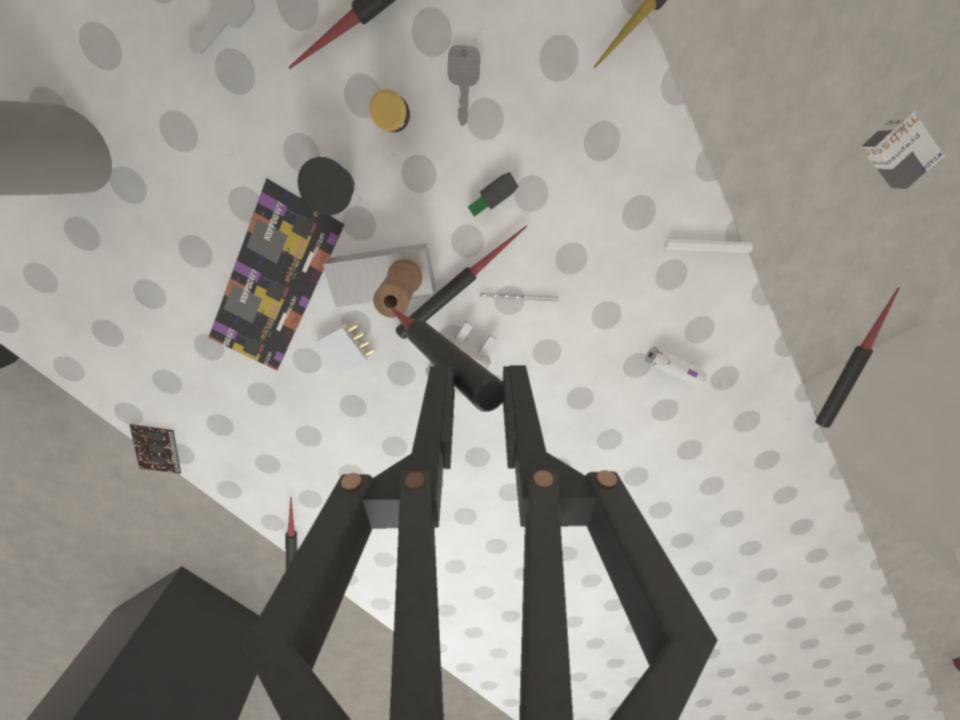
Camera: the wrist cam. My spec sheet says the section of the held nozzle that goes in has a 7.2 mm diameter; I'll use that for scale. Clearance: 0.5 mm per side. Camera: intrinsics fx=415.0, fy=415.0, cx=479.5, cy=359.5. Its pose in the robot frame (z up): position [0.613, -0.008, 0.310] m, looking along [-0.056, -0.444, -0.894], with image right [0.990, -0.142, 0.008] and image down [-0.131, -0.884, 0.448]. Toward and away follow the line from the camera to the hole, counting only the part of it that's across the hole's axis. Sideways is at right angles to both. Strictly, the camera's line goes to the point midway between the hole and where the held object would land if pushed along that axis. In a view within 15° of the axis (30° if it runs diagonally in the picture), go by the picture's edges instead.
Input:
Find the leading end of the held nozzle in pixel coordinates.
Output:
[391, 308]
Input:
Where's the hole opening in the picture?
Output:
[390, 301]
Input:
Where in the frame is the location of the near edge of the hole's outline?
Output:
[393, 295]
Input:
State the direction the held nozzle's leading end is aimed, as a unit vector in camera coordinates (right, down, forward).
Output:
[-0.42, -0.32, 0.85]
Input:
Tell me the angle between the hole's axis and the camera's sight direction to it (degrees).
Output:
22
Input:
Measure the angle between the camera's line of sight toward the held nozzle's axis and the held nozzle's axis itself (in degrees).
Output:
18
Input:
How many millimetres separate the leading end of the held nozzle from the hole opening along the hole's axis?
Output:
8.2 mm
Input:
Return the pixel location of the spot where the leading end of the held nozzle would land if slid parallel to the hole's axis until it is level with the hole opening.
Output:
[394, 303]
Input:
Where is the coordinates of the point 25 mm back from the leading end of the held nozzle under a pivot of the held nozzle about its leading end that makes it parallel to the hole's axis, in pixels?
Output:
[382, 324]
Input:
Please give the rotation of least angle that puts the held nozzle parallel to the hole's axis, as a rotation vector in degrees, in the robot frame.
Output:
[2, -25, 0]
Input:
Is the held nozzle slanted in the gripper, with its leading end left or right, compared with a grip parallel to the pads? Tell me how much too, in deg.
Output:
24 degrees left
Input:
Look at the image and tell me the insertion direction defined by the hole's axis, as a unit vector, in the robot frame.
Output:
[0.00, 0.00, -1.00]
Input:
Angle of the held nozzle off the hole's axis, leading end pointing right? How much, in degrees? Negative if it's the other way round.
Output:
-17
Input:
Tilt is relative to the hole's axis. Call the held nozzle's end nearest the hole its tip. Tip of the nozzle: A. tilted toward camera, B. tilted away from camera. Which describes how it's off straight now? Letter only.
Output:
B
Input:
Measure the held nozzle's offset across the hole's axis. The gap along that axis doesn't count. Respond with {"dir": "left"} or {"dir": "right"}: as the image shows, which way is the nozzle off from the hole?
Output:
{"dir": "right"}
